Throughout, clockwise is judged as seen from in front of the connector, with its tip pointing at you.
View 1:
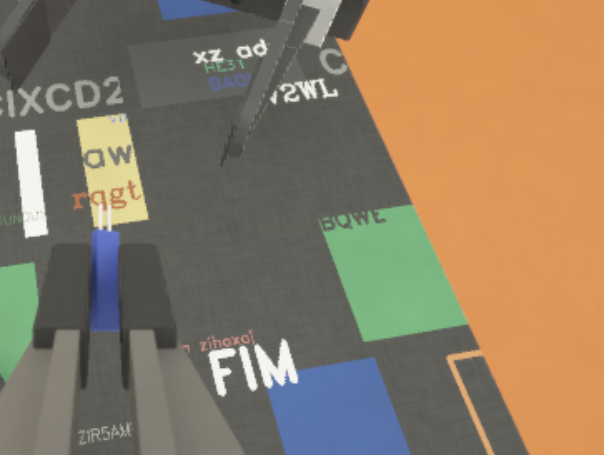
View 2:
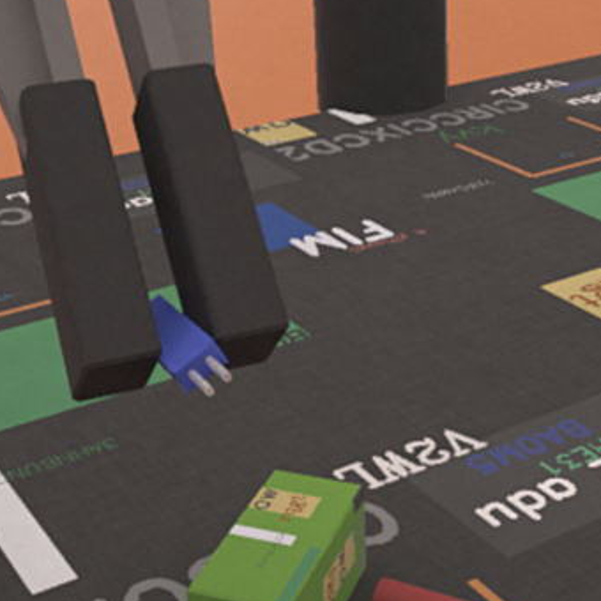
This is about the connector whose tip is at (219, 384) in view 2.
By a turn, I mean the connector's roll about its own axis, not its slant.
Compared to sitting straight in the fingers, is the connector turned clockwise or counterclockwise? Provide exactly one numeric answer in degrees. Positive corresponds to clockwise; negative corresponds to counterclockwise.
-28
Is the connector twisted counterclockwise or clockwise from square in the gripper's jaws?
Counterclockwise
